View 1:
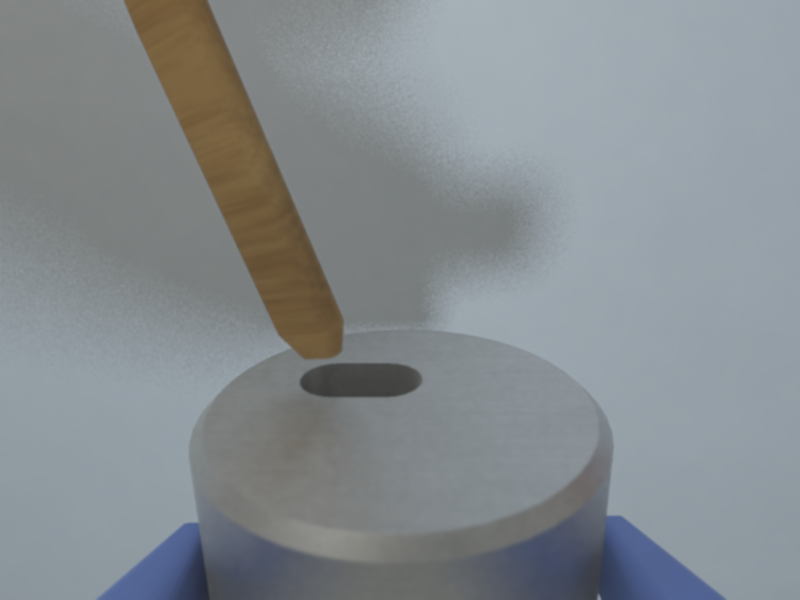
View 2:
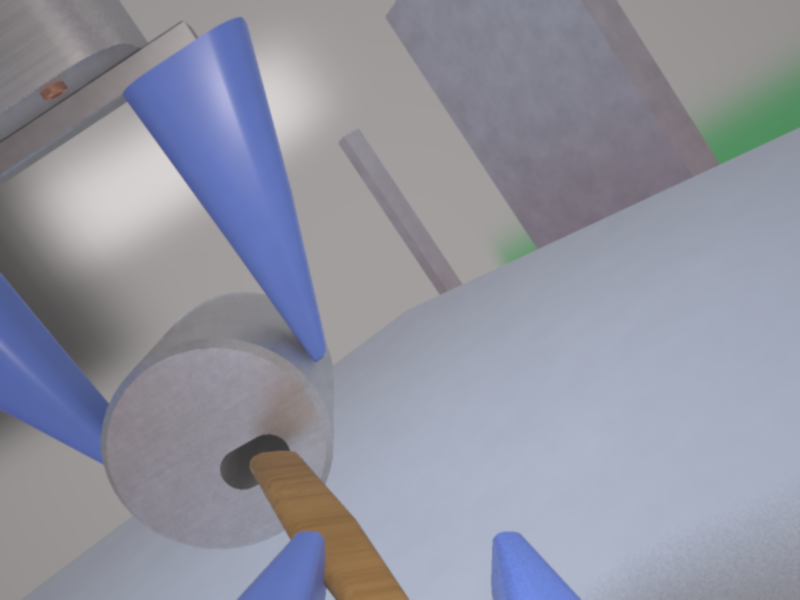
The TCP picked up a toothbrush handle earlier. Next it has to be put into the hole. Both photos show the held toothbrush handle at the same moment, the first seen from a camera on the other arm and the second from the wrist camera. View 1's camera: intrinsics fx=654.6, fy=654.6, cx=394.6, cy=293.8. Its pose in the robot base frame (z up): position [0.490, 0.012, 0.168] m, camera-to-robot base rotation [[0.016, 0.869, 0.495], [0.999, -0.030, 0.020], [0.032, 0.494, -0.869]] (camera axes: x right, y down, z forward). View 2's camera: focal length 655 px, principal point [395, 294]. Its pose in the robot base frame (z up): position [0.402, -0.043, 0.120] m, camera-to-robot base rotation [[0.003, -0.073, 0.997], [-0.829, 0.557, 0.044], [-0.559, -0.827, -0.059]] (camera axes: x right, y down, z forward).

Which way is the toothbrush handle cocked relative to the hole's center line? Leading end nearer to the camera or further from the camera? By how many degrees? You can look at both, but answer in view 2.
14 degrees further
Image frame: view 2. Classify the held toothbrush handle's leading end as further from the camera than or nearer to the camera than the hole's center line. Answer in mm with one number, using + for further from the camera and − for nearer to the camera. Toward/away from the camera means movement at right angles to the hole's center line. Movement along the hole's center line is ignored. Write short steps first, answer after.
View 2: leading end at [271, 457], hole at [255, 462]
View 1: leading end at [322, 353], hole at [361, 379]
Let g be the gap along the axis, d the offset away from view 2's camera, and s the offset to the right in view 2
s ≈ 3.2 mm
In view 2 it looks -1.5 mm out along the axis: 0.46 g + 0.89 d - 0.02 s = -1.5
In view 1 it looks 3.5 mm out along the axis: 0.89 g + 0.29 d + 0.35 s = 3.5
Solving: g = 3.8 mm, d = -3.6 mm
So: -3.6
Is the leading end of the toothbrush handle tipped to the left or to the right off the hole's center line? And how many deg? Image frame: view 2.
13 degrees left
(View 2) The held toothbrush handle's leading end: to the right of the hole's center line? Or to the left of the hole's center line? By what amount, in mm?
3.2 mm right
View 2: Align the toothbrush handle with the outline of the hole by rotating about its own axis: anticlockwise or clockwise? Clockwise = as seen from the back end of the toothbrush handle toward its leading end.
Anticlockwise
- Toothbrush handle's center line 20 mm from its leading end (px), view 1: [258, 210]
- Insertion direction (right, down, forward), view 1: [0.02, 0.94, 0.34]
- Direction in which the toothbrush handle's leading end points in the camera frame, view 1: [0.35, 0.88, 0.32]
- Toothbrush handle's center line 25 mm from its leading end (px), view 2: [298, 494]
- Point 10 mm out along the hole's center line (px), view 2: [249, 484]
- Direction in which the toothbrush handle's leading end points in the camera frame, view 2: [-0.36, -0.03, 0.93]
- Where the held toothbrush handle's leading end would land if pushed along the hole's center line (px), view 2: [273, 449]
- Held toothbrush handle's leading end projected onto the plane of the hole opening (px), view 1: [324, 381]
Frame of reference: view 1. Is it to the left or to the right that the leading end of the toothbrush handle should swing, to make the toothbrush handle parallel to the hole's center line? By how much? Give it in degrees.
19 degrees left
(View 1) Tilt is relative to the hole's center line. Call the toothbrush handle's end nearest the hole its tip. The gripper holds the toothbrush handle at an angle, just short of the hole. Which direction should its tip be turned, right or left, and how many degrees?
Left, 19 degrees
